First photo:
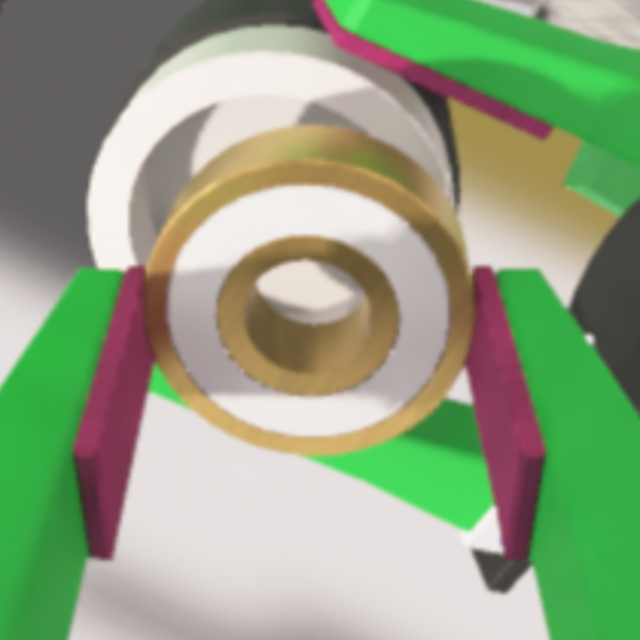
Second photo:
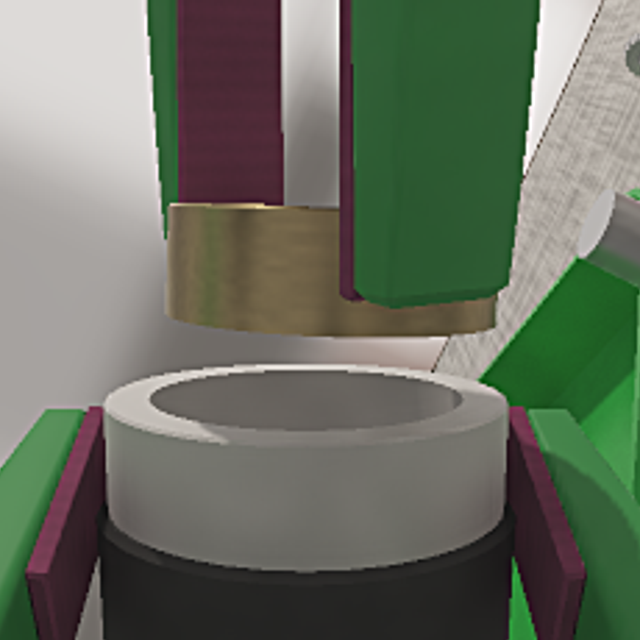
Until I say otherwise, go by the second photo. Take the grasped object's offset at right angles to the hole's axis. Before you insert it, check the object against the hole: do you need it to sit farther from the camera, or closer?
Farther

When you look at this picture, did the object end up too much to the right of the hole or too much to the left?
right

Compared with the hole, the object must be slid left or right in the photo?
Left

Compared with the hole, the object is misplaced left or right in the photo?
Right

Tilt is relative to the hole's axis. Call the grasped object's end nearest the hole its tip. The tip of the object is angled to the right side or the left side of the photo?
It is angled to the left side.
